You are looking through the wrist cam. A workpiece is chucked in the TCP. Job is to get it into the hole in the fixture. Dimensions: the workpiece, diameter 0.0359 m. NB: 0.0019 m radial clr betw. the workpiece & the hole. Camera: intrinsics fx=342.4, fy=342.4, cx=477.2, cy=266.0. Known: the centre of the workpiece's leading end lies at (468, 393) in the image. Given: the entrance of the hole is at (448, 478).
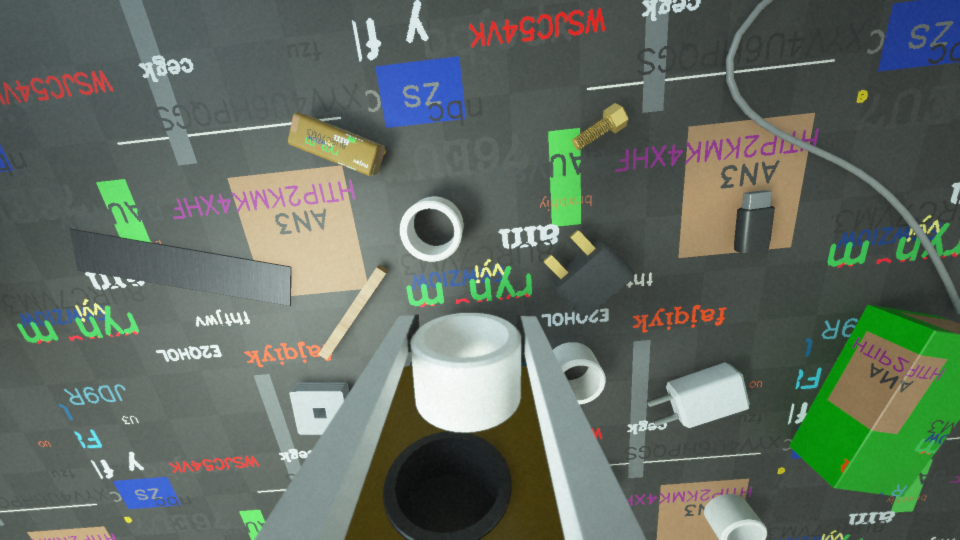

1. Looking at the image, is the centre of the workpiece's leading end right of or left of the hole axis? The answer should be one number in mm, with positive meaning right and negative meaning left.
7.9

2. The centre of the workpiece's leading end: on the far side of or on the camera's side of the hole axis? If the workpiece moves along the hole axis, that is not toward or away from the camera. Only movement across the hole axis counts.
Camera's side

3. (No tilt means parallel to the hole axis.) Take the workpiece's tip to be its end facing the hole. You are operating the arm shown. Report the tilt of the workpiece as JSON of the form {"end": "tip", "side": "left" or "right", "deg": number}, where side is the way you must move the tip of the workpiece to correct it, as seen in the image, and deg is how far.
{"end": "tip", "side": "left", "deg": 2}

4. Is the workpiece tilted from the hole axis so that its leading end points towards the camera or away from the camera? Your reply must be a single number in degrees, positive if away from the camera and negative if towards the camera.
-1
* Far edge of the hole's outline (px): (448, 438)
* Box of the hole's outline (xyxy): [395, 438, 499, 532]
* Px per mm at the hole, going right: 2.6
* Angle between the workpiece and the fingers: 91°
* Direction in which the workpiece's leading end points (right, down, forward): [0.03, 0.96, 0.29]
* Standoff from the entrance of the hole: 39.5 mm
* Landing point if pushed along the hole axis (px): (468, 479)
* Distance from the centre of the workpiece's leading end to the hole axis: 7.9 mm
